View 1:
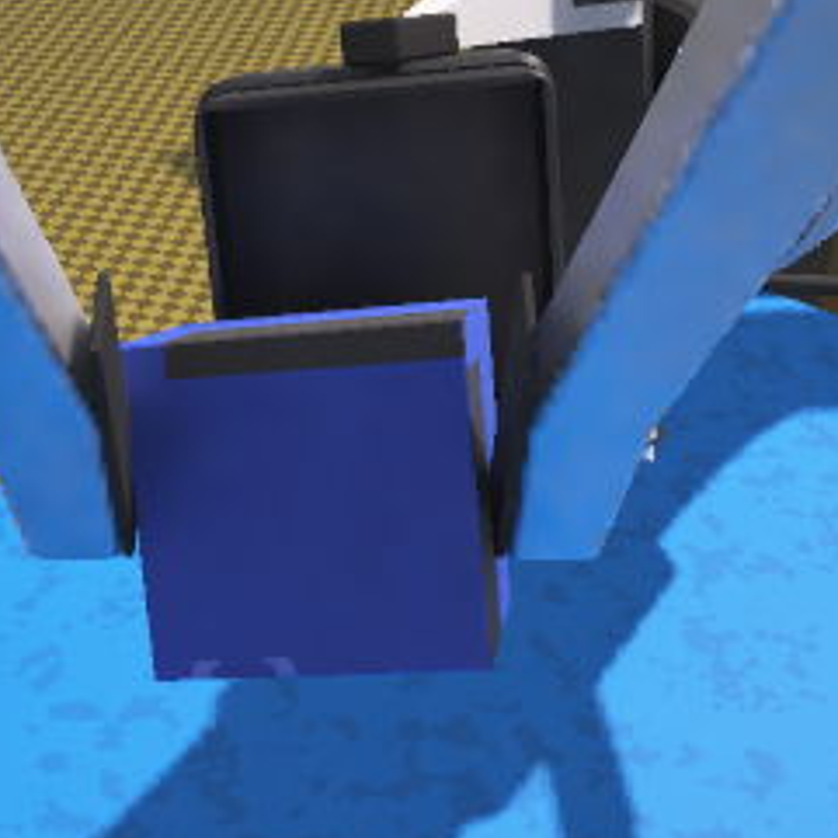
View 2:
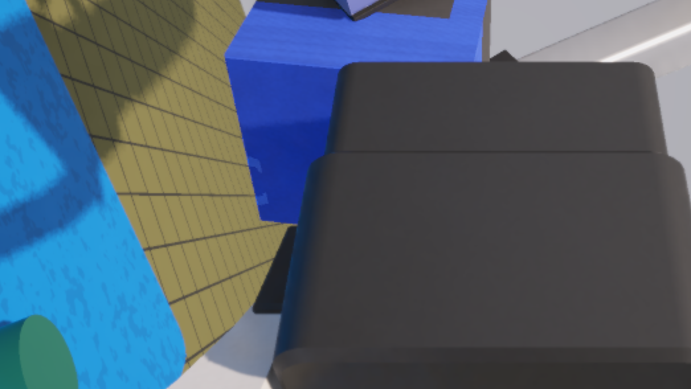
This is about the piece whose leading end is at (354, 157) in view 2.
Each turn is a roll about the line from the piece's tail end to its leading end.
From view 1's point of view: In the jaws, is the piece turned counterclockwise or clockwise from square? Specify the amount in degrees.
counterclockwise, 6 deg

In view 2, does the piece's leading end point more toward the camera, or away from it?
toward

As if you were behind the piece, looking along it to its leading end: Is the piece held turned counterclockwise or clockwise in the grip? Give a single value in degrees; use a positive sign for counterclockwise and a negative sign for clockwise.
6

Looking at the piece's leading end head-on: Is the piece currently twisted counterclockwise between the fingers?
no
